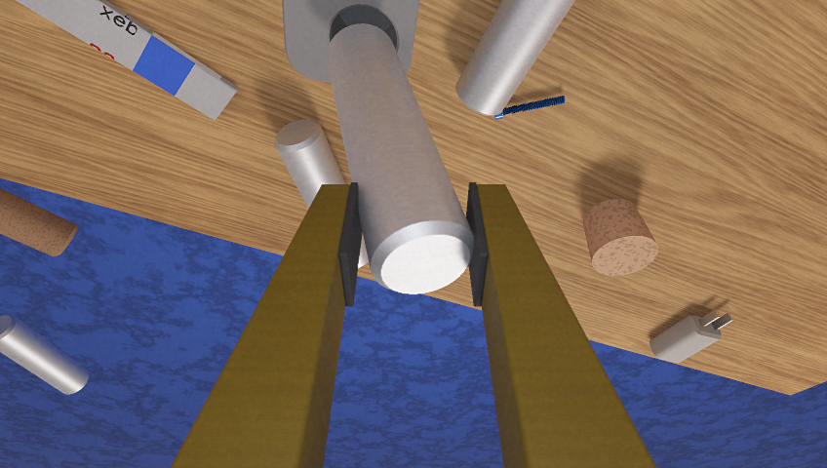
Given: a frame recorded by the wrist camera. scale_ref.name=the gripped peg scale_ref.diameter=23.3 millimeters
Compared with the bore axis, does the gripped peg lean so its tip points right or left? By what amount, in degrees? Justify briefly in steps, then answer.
Tip at (360, 55)
50 mm back along its center line: (388, 144)
If it were straight, that would be at (348, 148)
The difference has a component of 38.9 px right
At about 3.73 px/mm, that's 38.9 / 3.73 = 10.4 mm
Its back end leans asin(10.4 / 50) = 12° that way, so its tip points left
Answer: 12° left
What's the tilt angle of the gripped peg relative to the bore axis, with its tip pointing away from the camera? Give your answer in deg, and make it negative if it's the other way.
3
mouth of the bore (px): (363, 41)
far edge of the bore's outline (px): (359, 71)
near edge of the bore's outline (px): (367, 7)
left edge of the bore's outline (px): (329, 34)
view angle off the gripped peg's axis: 28°
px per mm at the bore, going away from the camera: 2.7
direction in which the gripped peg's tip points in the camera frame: [-0.22, -0.72, 0.65]
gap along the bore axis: 10.4 mm
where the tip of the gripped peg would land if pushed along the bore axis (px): (362, 40)
